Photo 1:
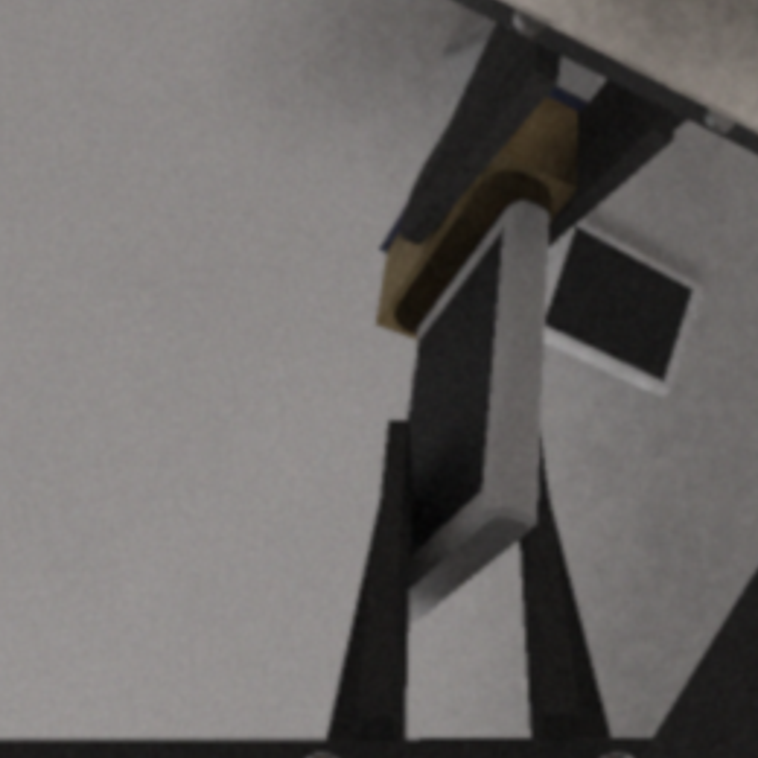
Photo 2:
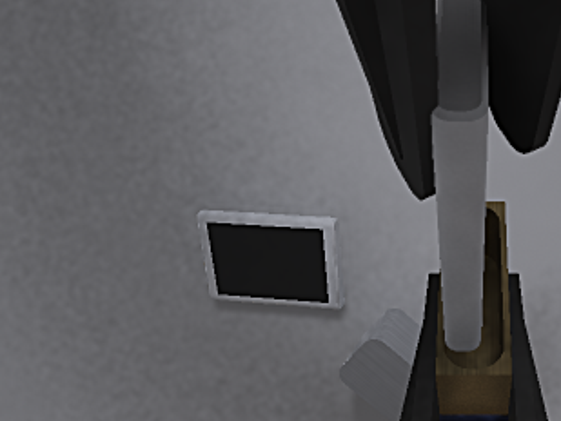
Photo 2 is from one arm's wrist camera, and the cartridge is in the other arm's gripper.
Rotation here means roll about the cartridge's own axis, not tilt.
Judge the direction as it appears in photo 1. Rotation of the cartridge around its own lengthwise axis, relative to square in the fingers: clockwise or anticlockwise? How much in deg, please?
28 degrees clockwise
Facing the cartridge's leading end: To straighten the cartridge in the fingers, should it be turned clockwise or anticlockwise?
Clockwise
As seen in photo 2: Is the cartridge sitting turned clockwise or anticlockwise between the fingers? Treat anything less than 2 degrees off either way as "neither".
Clockwise
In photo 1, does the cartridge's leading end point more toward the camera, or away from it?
Away
